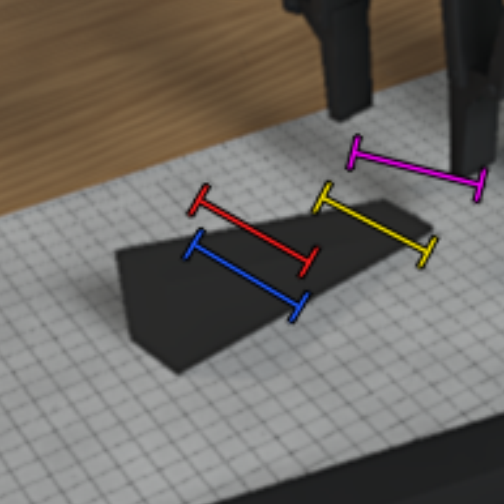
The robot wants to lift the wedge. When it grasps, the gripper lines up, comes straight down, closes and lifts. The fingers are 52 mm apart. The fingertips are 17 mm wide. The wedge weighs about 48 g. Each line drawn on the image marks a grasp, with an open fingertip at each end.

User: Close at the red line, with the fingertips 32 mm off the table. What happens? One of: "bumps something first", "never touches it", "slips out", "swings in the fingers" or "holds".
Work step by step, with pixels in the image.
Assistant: Open fingertips: (198, 200) and (308, 262)
Way in: clear.
Between the pads: nothing. They close 5 mm short of it.
Answer: never touches it
